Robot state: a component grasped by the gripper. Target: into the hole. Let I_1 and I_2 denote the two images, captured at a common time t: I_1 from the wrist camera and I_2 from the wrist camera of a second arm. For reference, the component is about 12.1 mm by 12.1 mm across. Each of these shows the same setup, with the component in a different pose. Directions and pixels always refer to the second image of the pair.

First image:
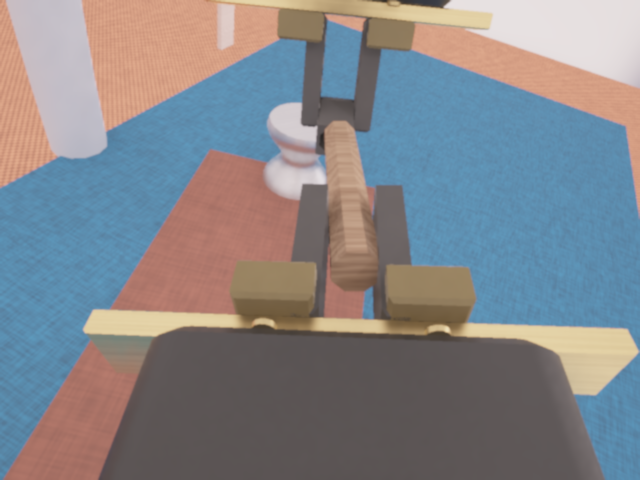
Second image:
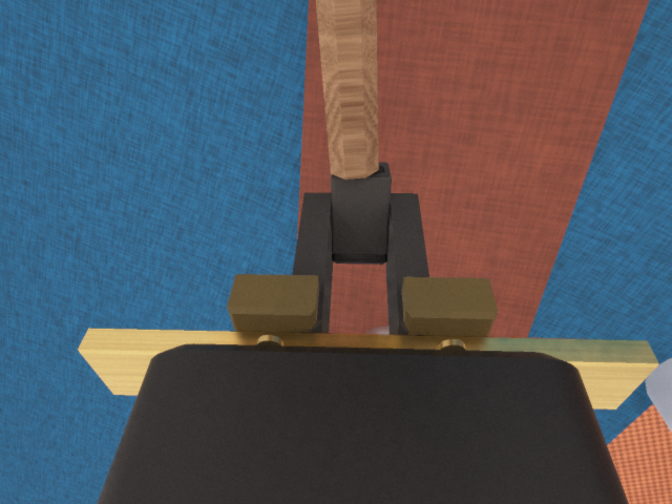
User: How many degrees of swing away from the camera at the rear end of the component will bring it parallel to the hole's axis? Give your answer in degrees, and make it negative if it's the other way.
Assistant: 11.1
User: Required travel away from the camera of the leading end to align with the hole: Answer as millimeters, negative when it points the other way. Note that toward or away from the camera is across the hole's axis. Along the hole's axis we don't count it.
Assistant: 4.4
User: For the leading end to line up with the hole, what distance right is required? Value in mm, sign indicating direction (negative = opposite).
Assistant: 1.9
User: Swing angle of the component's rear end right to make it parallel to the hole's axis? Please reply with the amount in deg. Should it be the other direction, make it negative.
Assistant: 3.1
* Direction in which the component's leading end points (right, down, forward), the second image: [0.07, 0.79, 0.61]
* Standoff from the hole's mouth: 1.7 mm

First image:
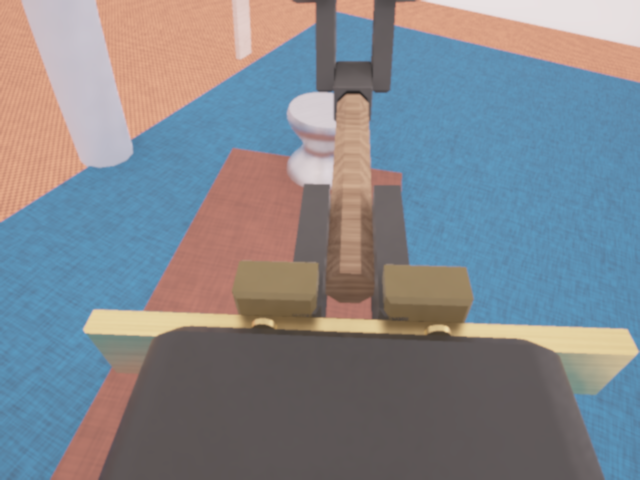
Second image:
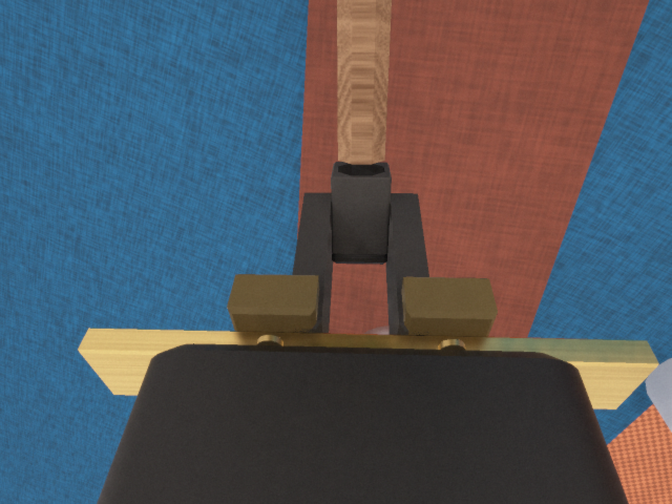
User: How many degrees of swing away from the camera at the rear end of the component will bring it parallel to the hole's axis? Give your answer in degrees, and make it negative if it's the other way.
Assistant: 0.0
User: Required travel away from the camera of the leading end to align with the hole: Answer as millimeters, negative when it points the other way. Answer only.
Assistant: 0.0
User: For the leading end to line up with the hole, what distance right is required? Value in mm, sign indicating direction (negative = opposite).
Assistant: 0.0
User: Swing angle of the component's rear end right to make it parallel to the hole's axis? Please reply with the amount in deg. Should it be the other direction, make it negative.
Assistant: 0.0
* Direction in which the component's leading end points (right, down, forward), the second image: [0.01, 0.89, 0.45]
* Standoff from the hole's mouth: 3.0 mm

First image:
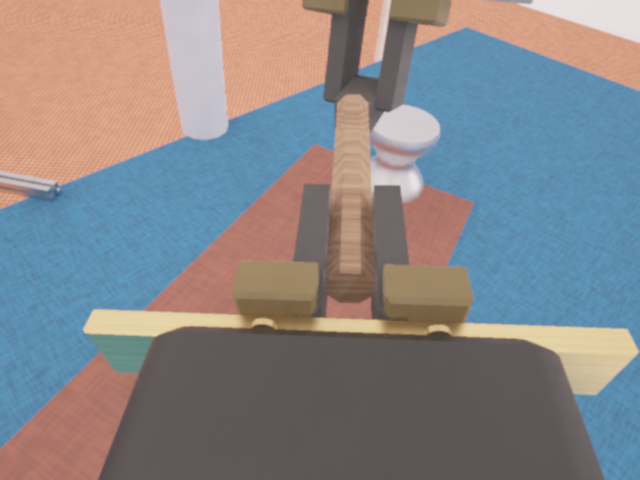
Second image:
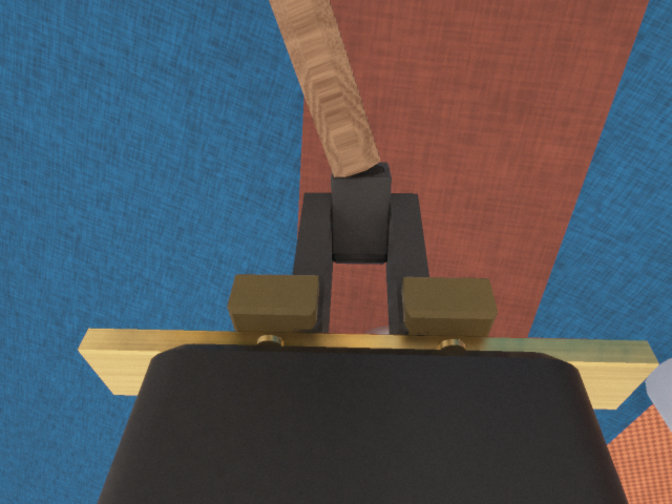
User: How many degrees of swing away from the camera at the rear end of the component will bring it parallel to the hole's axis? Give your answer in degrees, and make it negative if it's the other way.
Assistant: -1.0
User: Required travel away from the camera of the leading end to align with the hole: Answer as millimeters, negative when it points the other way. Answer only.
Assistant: 5.7
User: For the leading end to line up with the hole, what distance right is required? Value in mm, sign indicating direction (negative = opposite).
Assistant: 1.0
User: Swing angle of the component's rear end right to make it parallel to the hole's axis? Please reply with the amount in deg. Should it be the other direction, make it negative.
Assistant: 19.4
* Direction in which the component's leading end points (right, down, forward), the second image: [0.34, 0.86, 0.39]
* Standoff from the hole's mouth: 2.2 mm

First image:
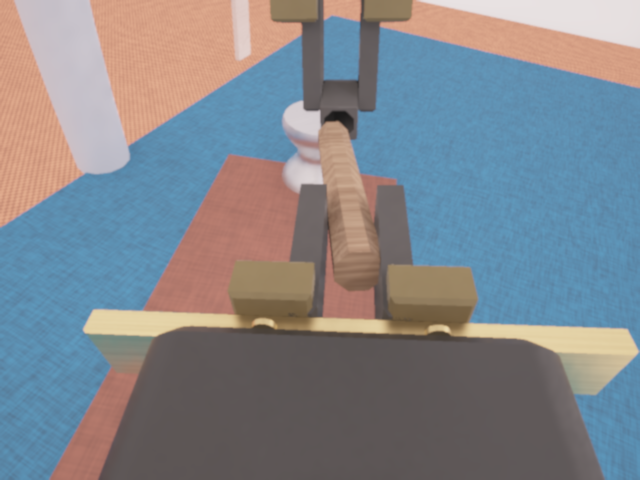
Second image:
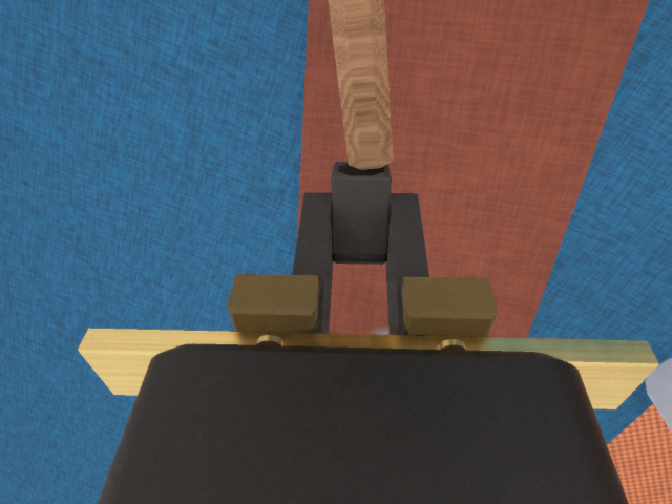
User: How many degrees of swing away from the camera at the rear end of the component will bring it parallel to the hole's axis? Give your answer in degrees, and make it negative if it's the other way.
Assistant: 11.2
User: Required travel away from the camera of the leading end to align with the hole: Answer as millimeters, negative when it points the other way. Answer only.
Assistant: -4.7
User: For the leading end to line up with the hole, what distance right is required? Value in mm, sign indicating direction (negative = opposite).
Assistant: -2.5
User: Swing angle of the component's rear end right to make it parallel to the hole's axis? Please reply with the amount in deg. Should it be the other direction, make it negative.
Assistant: 6.2
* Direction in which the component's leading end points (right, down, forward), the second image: [0.13, 0.79, 0.60]
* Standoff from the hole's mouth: 1.6 mm
